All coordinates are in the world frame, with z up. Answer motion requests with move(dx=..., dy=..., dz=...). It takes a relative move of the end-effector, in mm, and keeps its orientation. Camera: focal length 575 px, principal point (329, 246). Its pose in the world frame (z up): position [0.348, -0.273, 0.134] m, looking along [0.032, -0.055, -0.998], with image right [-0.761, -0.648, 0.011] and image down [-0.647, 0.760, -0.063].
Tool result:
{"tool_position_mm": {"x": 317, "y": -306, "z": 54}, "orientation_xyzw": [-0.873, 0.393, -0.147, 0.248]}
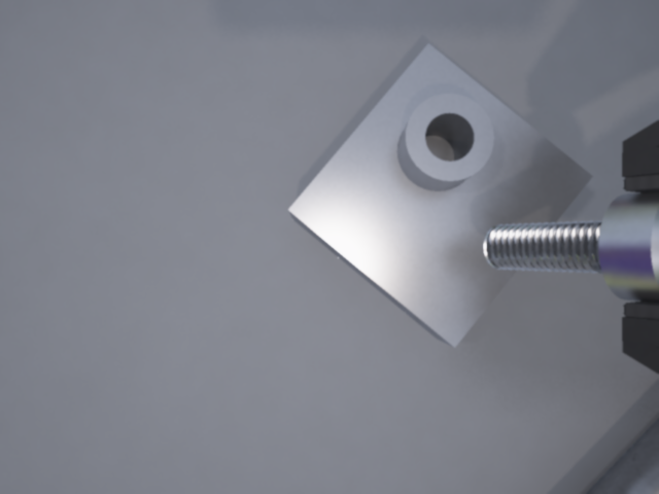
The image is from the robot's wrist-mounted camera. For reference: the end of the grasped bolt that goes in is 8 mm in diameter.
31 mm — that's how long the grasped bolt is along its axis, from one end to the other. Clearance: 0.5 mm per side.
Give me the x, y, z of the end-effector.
{"x": 317, "y": -306, "z": 54}

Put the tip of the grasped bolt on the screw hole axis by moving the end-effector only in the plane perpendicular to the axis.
move(dx=19, dy=-11, dz=0)
